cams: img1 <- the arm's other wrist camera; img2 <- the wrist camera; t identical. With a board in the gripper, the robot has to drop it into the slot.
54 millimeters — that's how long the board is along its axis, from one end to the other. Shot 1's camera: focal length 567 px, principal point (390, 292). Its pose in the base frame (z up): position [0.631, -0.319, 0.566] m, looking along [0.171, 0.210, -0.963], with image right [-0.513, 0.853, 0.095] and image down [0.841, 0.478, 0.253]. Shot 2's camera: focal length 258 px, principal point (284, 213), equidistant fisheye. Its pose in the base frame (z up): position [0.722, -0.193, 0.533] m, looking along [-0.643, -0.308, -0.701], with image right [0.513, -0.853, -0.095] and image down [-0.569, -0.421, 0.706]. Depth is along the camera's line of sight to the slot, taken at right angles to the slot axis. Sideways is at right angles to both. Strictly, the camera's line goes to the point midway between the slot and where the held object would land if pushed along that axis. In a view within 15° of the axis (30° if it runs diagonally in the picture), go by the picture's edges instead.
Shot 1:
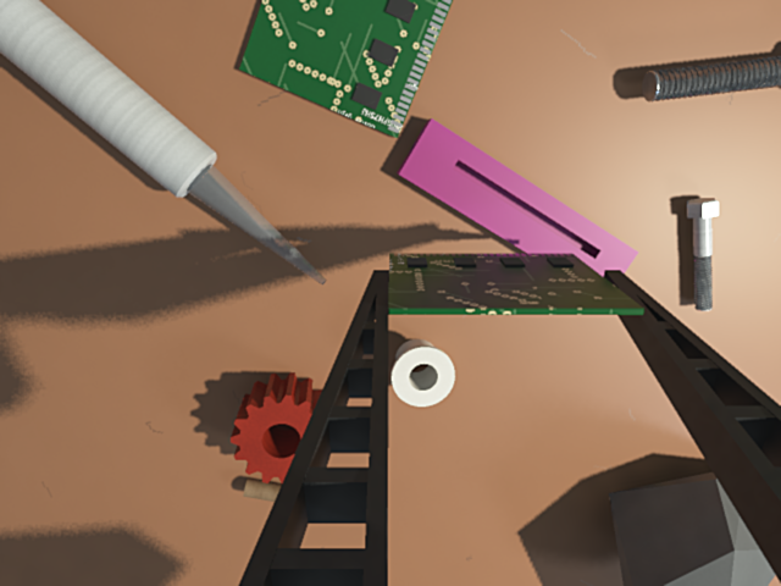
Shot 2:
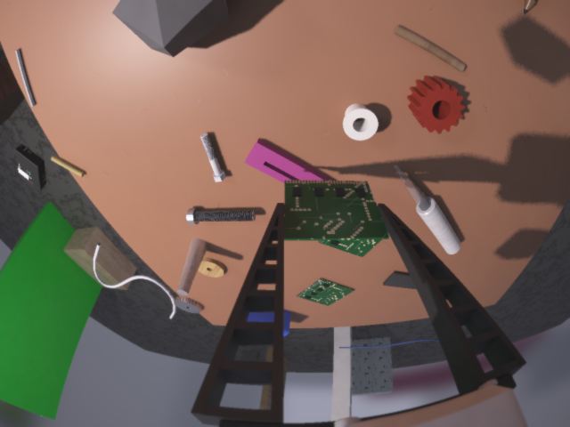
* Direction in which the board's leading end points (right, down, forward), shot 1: [0.00, -0.30, 0.95]
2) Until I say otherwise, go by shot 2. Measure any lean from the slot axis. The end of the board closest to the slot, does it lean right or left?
It leans left.
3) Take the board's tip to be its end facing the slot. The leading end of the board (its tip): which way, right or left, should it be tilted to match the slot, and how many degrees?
Right, 6°
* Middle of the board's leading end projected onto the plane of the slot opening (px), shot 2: (326, 170)
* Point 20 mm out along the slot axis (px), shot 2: (297, 199)
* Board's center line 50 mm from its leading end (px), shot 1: (512, 306)
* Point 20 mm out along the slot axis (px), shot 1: (550, 218)
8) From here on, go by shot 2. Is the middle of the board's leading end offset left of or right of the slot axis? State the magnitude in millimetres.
Right, 20.1 mm
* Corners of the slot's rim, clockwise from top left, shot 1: (458, 159), (601, 250), (595, 259), (452, 169)
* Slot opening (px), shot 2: (298, 181)
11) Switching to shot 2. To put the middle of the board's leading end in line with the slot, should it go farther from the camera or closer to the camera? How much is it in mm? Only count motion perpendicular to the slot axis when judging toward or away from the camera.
Farther, 11.4 mm
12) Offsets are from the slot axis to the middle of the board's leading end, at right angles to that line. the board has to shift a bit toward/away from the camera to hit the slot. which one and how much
away, 11.4 mm
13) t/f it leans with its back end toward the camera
true
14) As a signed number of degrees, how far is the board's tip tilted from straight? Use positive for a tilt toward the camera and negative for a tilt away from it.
-3°
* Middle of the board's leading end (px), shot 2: (326, 181)
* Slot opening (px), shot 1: (529, 211)
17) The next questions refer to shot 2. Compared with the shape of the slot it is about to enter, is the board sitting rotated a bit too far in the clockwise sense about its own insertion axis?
No
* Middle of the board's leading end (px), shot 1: (480, 255)
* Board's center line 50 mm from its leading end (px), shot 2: (337, 234)
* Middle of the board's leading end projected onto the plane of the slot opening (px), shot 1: (471, 248)
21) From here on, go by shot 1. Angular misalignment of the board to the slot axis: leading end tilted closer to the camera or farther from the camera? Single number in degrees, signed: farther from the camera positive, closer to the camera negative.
4
